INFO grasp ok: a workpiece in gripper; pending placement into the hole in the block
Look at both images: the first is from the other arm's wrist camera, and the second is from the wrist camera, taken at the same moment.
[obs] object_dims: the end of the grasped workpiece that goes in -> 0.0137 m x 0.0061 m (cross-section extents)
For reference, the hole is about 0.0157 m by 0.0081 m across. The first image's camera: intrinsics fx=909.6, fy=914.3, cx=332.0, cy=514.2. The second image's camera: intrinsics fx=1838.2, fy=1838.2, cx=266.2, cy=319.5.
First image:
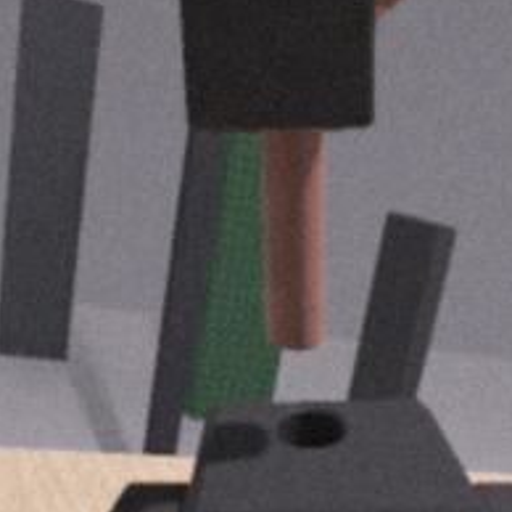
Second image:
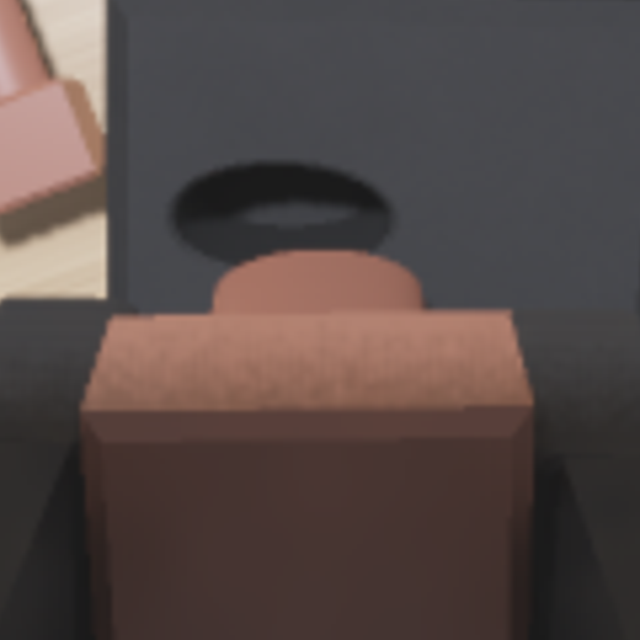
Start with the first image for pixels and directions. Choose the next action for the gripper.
Roll the workpiece 3° clockwise, as seen from its back end. Shift the workpiece 1.6 mm right and 2.8 mm away from the camera. Then slide it straight in.

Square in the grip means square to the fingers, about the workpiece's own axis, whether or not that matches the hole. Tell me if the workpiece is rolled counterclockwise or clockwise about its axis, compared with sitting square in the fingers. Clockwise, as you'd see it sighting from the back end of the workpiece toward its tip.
Counterclockwise
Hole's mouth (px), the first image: (309, 426)
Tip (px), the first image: (294, 338)
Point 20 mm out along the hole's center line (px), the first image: (308, 247)
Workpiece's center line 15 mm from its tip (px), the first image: (292, 191)
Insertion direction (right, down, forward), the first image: [0.00, 0.93, 0.38]
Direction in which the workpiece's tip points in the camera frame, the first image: [0.00, 0.93, 0.38]
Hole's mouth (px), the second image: (281, 220)
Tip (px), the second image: (318, 292)
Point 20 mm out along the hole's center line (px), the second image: (273, 313)
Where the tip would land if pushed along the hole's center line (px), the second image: (319, 244)
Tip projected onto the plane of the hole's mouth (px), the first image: (295, 433)
